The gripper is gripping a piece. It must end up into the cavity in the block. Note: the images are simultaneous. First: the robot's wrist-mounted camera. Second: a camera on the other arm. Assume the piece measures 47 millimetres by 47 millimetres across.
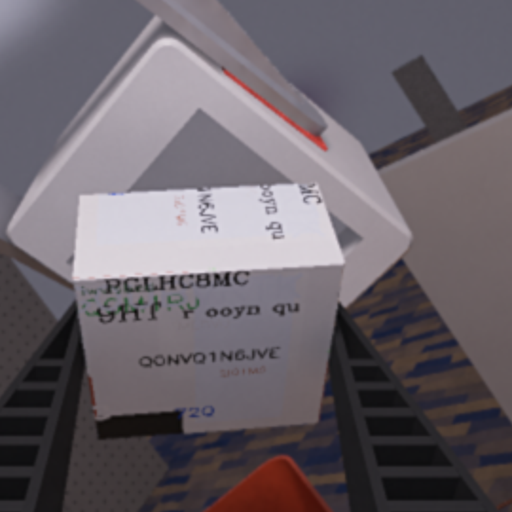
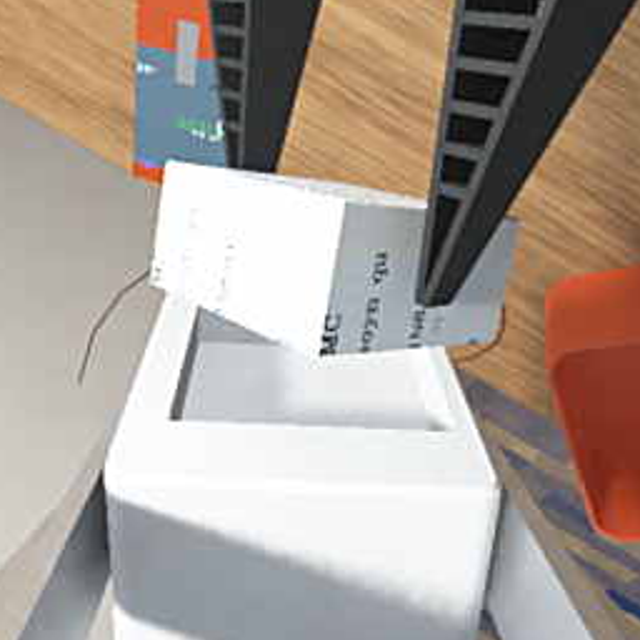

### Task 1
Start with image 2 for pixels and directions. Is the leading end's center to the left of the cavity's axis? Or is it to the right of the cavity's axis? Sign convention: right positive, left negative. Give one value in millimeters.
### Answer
2
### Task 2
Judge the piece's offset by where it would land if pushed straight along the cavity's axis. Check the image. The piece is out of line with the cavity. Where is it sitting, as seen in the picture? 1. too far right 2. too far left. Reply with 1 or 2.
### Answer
1
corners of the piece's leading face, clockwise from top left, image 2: (151, 282), (322, 282), (494, 342), (316, 358)
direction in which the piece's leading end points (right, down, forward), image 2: [-0.15, 0.97, 0.16]
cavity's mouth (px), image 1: (213, 250)
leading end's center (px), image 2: (320, 311)
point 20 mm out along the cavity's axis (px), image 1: (214, 297)
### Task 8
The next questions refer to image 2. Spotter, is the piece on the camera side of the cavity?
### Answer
Yes
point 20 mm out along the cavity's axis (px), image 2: (313, 262)
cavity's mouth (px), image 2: (307, 356)
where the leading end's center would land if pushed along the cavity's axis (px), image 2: (317, 362)
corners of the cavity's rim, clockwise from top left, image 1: (199, 107), (364, 238), (225, 372), (65, 262)
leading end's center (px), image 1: (200, 274)
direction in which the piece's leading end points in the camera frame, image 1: [-0.09, -0.60, 0.79]
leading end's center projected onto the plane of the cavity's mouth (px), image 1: (200, 250)
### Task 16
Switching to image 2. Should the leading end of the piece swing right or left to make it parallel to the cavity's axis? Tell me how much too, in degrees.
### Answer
right, 6°
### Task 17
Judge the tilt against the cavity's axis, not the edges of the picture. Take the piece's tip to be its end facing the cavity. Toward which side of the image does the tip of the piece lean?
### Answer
Left
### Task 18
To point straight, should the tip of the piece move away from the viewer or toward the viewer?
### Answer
away
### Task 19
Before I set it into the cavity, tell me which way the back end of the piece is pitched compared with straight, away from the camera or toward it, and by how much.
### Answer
Away from the camera by 13°
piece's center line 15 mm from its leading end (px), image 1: (206, 326)
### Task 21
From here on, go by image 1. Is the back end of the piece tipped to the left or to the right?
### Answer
right
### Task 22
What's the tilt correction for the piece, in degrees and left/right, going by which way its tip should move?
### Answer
5° right
